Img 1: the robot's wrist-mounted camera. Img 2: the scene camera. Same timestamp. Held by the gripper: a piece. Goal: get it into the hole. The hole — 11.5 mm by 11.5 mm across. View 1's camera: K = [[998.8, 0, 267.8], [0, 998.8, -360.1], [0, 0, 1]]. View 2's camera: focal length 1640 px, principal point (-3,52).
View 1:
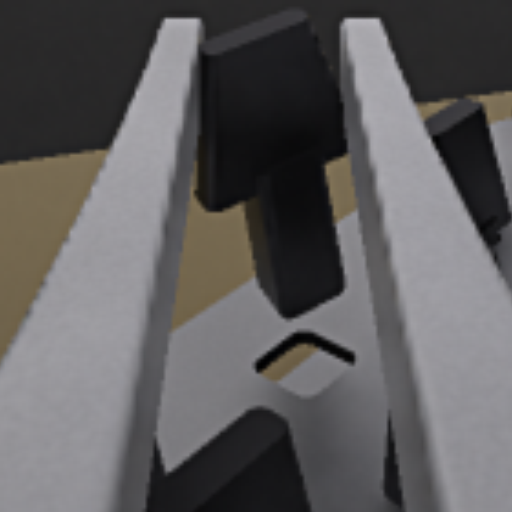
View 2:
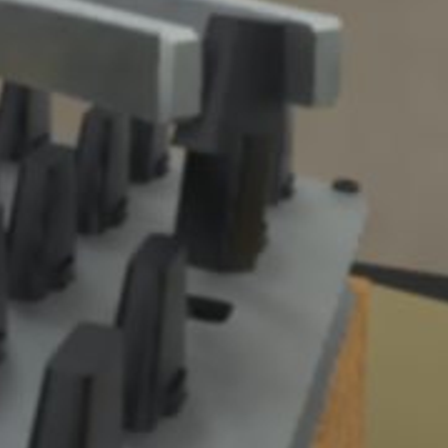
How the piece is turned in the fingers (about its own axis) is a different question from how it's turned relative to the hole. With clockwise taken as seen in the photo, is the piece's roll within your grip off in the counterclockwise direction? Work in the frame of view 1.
Yes
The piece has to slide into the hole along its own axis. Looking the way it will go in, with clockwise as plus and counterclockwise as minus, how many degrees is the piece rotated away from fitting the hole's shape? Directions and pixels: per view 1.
+22°
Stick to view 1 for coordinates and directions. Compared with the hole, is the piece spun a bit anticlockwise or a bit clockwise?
clockwise
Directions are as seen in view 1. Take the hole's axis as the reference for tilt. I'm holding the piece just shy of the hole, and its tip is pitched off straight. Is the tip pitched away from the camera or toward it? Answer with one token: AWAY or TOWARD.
AWAY
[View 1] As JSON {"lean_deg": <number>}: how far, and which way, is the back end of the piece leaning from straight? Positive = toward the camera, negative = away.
{"lean_deg": 7}
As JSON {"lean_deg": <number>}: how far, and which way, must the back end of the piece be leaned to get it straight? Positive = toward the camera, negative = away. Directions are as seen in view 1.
{"lean_deg": -7}
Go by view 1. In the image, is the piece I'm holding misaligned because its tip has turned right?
Yes
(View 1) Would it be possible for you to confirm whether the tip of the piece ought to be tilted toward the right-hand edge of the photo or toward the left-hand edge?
It ought to be tilted toward the left-hand edge.
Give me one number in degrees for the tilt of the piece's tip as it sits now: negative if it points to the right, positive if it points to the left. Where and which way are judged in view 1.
-6°
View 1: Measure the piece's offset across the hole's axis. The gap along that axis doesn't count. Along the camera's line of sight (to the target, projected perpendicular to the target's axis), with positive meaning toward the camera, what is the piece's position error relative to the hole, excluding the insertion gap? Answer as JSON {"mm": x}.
{"mm": -3.9}
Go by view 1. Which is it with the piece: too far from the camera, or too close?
Too far from the camera, 3.9 mm.
